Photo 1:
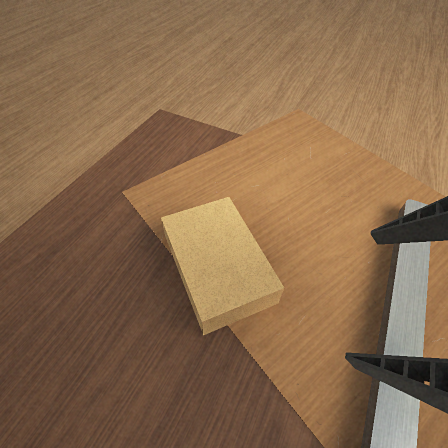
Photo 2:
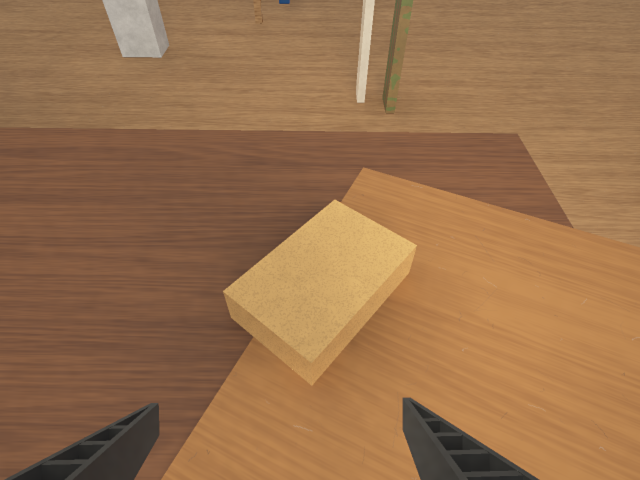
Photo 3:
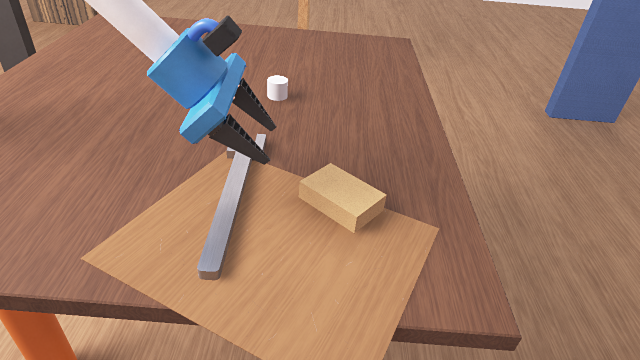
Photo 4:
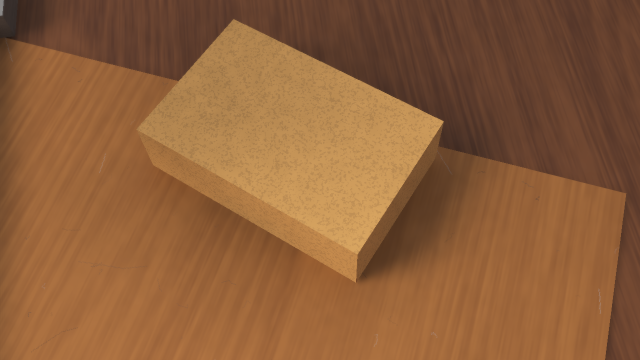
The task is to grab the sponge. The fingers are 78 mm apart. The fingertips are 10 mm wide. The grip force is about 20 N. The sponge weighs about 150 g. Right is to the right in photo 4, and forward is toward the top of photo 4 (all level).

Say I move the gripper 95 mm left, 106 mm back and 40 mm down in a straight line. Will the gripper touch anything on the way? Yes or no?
No
